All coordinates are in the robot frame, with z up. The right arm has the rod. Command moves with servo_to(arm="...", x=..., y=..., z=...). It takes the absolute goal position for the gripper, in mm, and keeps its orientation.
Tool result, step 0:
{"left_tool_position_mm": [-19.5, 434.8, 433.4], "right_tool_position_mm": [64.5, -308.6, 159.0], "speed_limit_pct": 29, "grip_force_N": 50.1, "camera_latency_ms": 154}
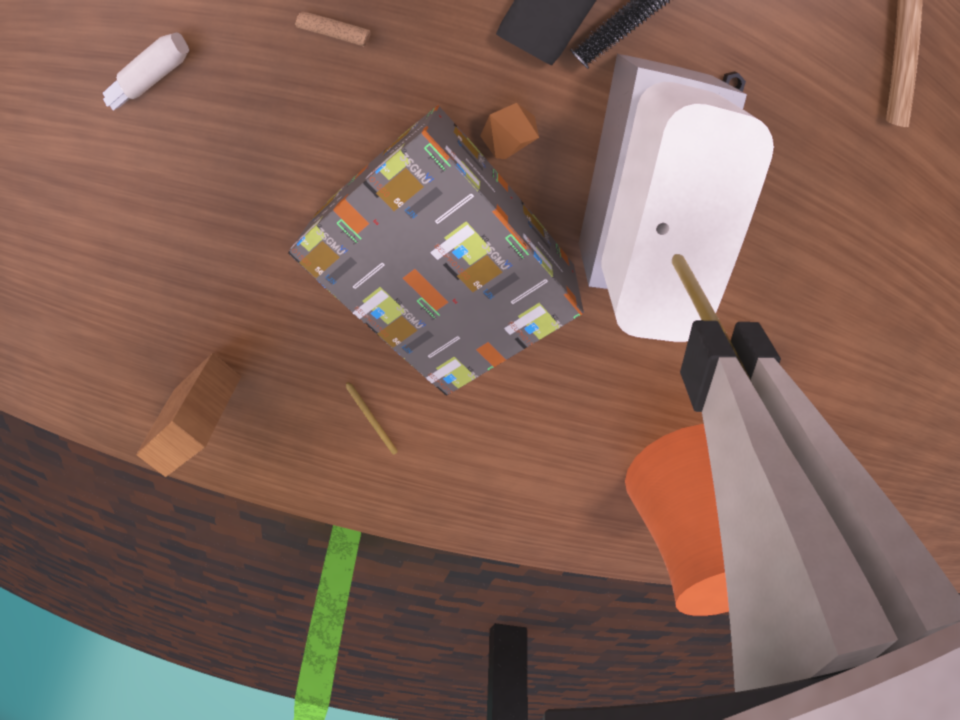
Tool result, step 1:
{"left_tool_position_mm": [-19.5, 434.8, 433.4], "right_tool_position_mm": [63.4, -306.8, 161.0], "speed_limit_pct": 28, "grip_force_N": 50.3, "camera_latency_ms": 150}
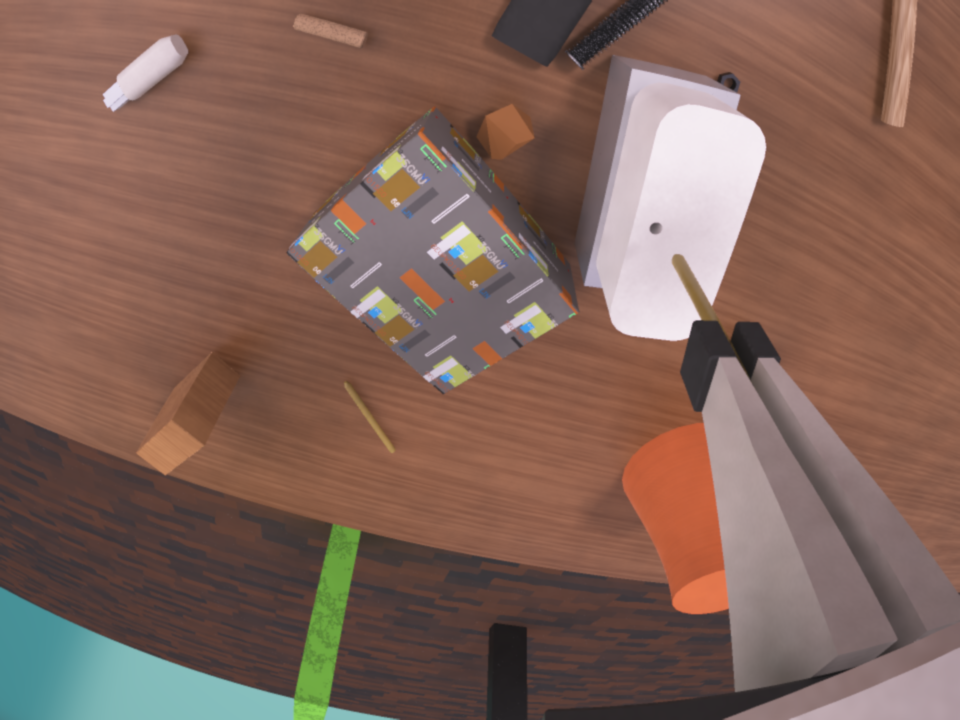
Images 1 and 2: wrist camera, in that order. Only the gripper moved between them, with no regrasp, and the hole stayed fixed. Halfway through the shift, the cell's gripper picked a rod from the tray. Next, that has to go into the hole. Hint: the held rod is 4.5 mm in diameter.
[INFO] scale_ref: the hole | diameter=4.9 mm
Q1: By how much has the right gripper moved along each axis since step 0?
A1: [-1.1, 1.8, 2.0]
